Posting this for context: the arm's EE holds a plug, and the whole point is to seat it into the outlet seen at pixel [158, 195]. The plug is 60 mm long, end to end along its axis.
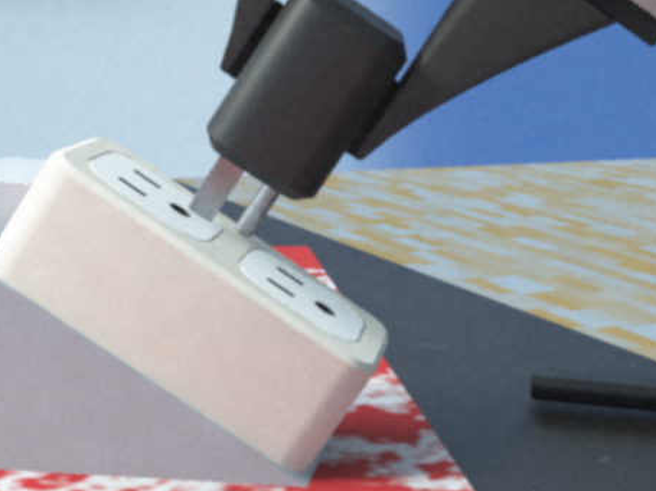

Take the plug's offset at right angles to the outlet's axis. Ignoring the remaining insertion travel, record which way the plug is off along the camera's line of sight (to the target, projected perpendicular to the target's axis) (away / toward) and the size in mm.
Away, 11.0 mm
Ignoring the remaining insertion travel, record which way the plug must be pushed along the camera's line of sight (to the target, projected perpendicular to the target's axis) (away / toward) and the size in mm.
Toward, 11.0 mm
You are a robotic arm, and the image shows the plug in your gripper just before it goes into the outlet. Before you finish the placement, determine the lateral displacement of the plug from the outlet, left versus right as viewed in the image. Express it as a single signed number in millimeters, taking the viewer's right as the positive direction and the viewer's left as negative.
+15.1 mm
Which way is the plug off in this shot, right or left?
It's off to the right.
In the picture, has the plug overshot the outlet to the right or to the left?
It has overshot to the right.
